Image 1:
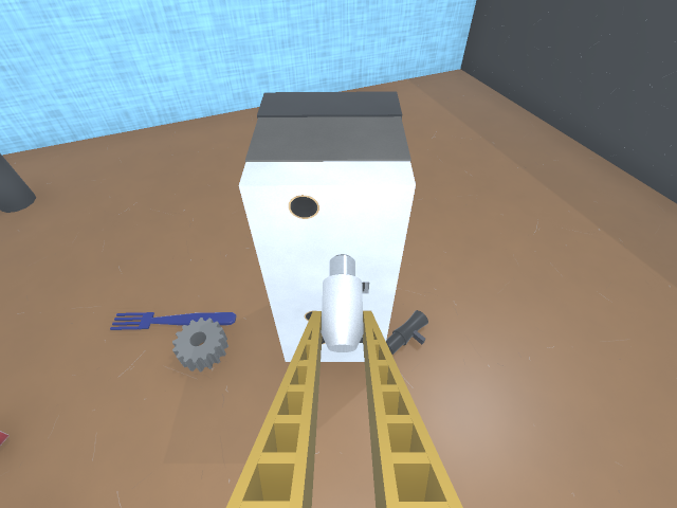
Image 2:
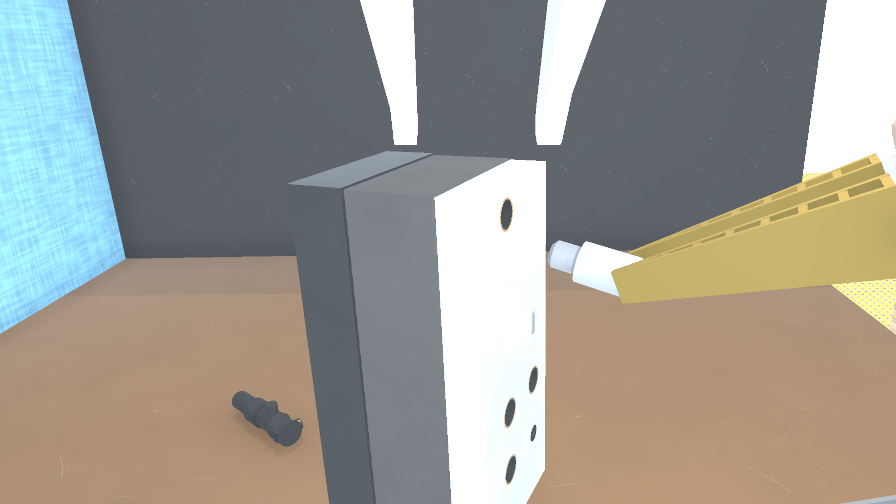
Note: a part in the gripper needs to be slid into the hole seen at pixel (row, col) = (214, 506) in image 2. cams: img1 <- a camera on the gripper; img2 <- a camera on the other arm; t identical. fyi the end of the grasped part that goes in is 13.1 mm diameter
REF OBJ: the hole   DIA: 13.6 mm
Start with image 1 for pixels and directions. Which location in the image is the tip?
(342, 258)
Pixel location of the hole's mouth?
(303, 207)
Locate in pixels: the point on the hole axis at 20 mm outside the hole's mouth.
(301, 236)
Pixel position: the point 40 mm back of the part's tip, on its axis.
(342, 334)
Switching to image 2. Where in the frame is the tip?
(551, 252)
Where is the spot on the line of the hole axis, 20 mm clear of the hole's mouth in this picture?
(550, 218)
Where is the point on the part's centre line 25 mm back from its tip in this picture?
(603, 268)
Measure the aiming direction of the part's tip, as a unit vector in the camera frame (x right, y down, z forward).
[-0.88, -0.29, 0.38]
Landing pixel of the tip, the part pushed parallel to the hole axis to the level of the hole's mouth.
(522, 249)
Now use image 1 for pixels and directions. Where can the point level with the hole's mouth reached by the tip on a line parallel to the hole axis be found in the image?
(342, 238)
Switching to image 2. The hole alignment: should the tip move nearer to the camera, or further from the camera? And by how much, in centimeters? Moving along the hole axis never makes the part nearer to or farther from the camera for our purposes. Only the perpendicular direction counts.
nearer, 2.51 cm
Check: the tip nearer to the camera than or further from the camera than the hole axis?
further
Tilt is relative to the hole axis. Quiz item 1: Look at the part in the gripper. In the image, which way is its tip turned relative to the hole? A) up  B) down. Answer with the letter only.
A
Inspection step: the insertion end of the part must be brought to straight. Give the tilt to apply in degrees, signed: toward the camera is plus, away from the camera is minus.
-3.2°
